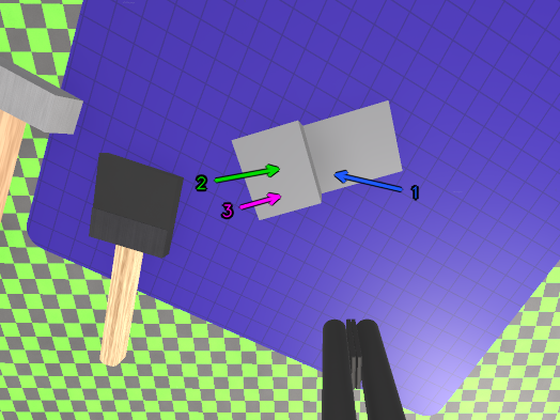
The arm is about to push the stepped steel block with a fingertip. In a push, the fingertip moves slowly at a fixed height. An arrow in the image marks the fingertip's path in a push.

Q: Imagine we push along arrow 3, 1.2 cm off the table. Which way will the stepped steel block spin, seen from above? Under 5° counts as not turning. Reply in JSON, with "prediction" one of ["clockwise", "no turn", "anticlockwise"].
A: {"prediction": "anticlockwise"}
